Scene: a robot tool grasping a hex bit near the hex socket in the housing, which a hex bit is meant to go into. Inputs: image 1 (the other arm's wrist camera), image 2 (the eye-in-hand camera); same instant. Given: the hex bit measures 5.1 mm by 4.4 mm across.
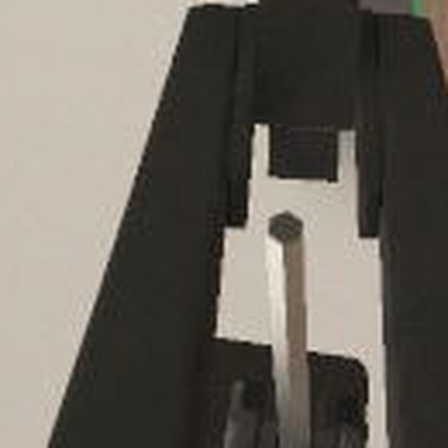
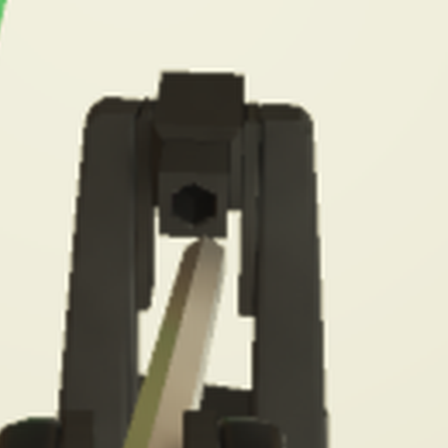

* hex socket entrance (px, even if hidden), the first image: [303, 155]
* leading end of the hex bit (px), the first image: [284, 227]
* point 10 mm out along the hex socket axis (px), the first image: [300, 223]
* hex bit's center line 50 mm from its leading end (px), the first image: [293, 418]
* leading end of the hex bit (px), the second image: [205, 257]
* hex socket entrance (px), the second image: [193, 205]
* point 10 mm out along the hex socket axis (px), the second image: [188, 255]
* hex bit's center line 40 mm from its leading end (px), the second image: [166, 416]
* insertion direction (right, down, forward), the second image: [0.09, -0.36, 0.93]
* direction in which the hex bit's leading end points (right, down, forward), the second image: [0.13, -0.07, 0.99]
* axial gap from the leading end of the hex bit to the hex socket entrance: 11 mm
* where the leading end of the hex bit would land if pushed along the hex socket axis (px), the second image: [209, 199]
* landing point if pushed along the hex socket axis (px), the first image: [287, 149]
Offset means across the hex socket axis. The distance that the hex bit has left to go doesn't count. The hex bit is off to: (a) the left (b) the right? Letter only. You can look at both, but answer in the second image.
b
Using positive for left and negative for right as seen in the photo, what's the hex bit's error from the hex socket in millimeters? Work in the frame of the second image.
-2 mm
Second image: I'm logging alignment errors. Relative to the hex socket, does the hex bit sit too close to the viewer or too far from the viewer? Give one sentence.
It sits too close to the viewer.
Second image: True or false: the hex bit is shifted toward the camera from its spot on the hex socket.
True
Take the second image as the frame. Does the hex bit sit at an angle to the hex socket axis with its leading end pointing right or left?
right
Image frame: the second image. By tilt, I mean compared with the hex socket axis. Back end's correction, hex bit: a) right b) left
a
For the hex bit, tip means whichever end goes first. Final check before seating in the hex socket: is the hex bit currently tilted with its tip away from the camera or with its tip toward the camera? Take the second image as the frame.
It is tilted with its tip 17° away from the camera.
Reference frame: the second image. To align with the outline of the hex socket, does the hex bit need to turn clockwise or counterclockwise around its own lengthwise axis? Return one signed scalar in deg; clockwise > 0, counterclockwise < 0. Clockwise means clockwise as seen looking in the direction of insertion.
4
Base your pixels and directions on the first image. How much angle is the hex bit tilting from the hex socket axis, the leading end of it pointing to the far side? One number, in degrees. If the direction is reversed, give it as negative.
-17
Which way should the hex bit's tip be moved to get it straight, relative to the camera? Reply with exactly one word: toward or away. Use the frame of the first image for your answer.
away
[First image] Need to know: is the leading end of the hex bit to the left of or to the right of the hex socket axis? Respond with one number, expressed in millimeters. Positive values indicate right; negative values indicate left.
-2
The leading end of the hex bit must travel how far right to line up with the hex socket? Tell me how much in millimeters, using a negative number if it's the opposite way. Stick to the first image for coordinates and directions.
2
